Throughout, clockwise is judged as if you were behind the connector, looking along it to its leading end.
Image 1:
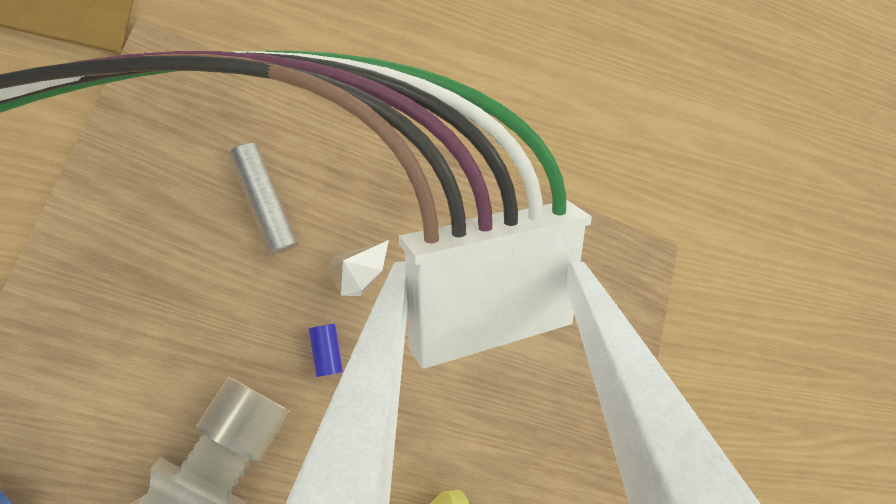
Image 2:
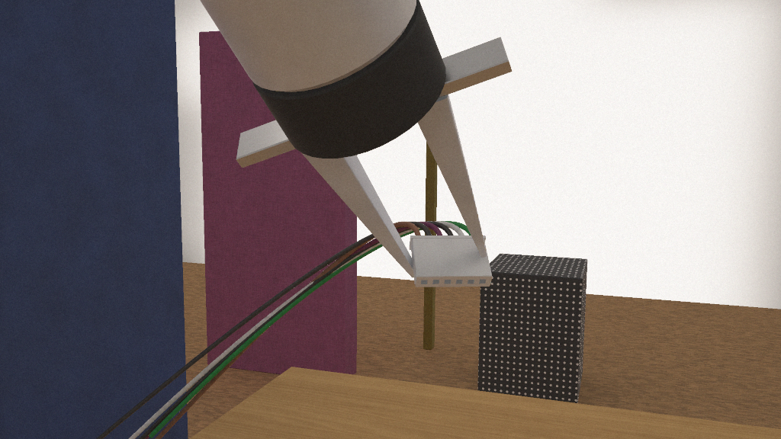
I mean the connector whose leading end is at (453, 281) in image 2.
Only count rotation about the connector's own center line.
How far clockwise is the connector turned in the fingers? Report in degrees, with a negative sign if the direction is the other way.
-25

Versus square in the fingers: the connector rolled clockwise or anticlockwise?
Anticlockwise

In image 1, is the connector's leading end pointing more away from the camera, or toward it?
Away
